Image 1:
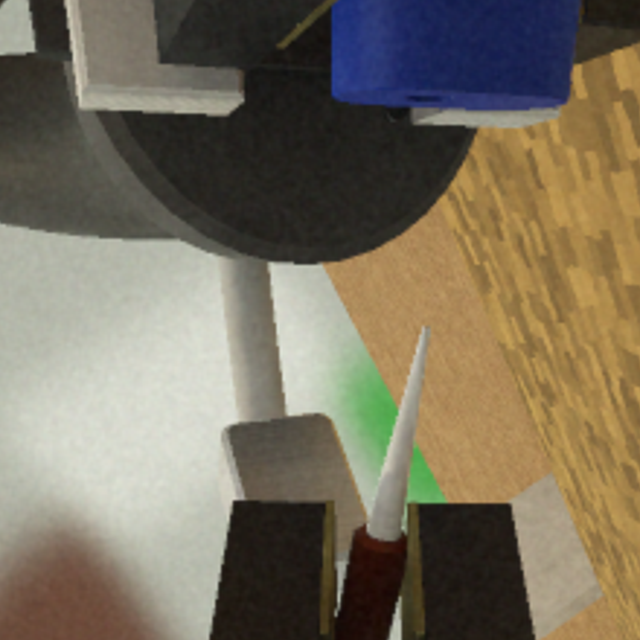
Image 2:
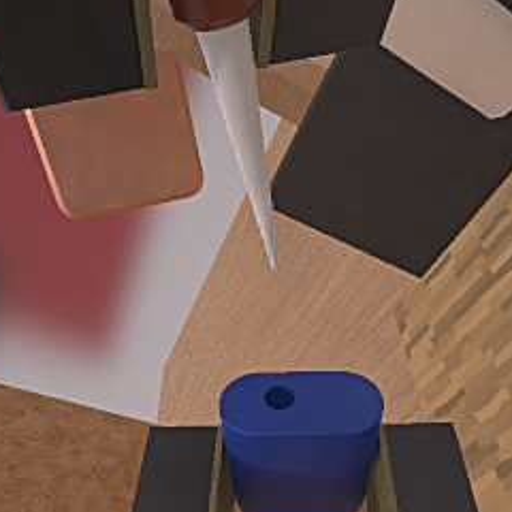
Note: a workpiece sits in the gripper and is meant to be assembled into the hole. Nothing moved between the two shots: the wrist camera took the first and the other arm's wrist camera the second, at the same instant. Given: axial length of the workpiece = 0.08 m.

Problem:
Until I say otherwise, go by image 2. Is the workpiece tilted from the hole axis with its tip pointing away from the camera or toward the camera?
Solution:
Away

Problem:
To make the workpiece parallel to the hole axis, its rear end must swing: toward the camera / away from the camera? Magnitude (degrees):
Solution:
Away, 4°

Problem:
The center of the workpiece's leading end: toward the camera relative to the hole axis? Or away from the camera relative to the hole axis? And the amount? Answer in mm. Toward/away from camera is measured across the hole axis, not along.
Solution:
Away, 2.3 mm

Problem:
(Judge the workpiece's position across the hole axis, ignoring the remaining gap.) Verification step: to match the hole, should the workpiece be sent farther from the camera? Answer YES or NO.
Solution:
NO

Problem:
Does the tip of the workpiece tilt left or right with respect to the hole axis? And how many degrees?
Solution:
Right, 8°

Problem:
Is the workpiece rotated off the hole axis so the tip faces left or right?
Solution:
Right
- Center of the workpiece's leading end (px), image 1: (427, 326)
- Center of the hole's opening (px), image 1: (428, 98)
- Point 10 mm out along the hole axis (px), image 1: (424, 190)
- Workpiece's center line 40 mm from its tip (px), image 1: (371, 586)
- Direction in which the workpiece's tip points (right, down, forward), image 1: [0.17, -0.90, -0.40]
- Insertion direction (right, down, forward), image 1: [0.01, -0.92, -0.39]
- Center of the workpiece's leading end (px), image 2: (276, 267)
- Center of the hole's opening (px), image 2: (280, 397)
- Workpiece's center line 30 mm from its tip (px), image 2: (221, 21)
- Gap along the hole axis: 26.2 mm
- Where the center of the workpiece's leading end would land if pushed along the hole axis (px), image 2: (280, 388)
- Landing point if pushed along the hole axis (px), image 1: (438, 96)
